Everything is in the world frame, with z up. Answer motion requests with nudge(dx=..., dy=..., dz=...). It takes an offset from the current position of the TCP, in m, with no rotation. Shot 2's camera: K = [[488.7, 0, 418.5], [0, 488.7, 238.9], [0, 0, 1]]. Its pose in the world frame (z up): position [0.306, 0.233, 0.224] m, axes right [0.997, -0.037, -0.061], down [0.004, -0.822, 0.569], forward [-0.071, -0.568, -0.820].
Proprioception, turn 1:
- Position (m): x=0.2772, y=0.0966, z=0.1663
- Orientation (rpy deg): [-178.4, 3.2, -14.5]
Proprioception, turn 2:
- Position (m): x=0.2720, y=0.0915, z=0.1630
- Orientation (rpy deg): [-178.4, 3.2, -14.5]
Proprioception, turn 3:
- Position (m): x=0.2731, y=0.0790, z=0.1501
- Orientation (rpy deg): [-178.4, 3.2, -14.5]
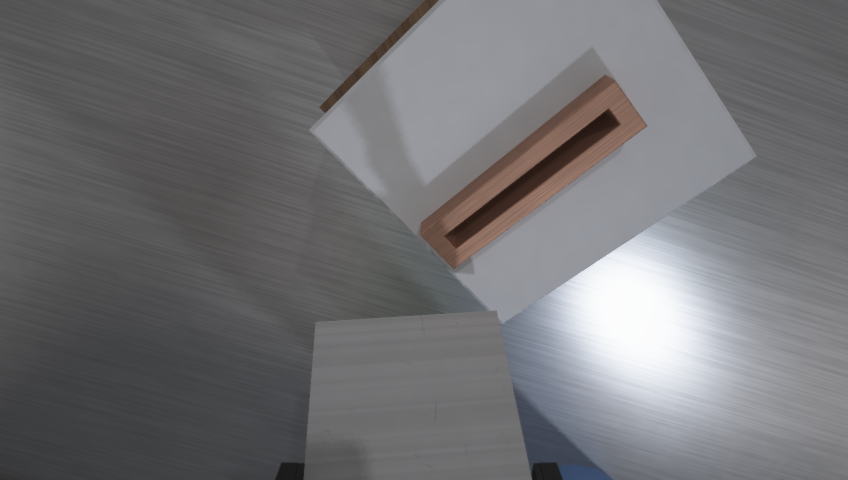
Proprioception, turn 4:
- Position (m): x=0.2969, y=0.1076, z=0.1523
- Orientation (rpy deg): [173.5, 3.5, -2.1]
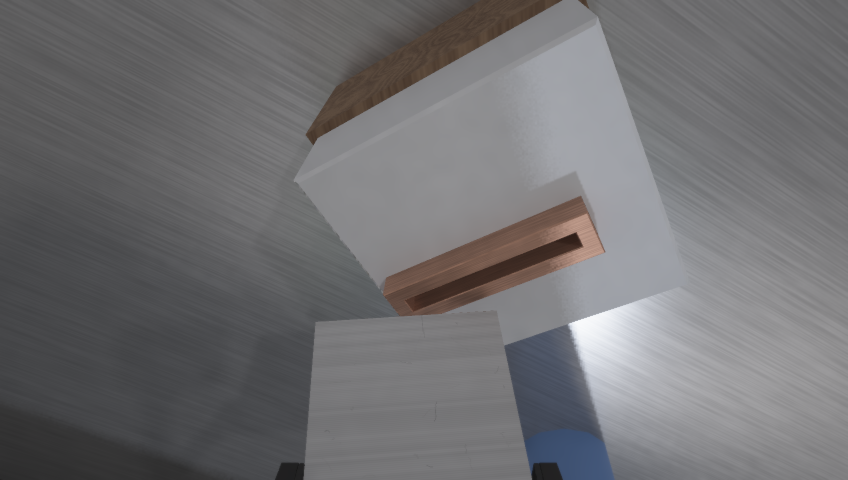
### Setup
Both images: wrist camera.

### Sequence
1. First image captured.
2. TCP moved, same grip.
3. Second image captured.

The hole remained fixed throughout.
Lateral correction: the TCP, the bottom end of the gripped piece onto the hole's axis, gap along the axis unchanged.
nudge(dx=0.0264, dy=0.0132, dz=0.0000)
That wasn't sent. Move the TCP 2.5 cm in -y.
nudge(dx=0.0000, dy=-0.0250, dz=0.0000)
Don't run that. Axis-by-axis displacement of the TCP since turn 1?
x=0.0197, y=0.0110, z=-0.0140
